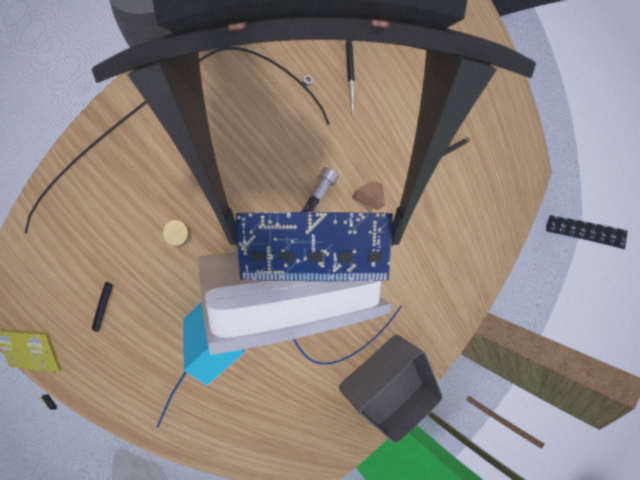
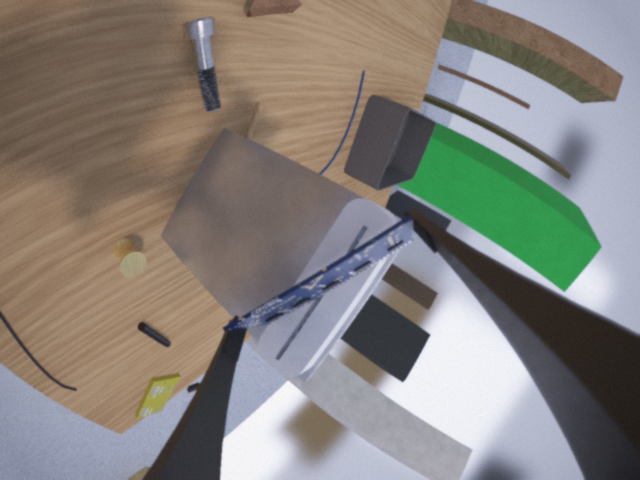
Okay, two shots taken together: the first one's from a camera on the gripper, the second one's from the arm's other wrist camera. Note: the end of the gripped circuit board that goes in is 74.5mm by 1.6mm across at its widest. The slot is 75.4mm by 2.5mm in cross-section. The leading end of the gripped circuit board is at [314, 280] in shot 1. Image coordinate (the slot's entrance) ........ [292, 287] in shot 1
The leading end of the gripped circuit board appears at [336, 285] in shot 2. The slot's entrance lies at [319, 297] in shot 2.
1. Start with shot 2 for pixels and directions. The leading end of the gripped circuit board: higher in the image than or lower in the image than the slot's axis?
Higher

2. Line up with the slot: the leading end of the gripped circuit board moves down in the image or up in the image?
Down

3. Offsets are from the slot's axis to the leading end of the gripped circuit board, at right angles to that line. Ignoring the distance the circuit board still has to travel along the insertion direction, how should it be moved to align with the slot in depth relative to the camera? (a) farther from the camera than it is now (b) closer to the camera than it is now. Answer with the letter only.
a

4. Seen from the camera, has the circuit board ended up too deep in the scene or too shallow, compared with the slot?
Too shallow

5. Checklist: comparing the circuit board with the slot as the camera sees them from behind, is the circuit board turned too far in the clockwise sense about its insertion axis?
Yes

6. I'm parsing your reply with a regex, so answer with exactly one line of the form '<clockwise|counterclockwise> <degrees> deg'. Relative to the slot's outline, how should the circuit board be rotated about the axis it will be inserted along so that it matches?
counterclockwise 26 deg

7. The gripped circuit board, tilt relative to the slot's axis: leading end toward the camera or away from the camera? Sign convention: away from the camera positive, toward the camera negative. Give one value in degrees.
0

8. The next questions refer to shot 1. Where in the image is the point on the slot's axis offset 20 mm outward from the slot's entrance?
[291, 248]

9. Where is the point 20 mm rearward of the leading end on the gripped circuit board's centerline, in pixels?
[313, 240]

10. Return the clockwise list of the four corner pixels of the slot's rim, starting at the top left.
[217, 297], [353, 275], [356, 277], [218, 299]

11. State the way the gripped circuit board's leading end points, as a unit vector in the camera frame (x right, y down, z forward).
[0.00, 0.98, 0.20]

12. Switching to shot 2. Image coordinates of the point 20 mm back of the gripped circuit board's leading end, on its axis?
[320, 283]

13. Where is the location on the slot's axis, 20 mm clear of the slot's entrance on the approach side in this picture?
[301, 298]

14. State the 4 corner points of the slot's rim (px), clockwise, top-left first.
[362, 226], [367, 229], [279, 359], [275, 356]

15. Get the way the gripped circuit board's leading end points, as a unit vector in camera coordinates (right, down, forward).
[0.34, 0.19, 0.92]

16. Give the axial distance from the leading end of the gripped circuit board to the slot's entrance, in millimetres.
3.4

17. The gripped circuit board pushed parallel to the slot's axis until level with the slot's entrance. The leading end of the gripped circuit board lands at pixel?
[338, 285]

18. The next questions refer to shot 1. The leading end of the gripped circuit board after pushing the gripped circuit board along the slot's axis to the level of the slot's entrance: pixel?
[314, 287]
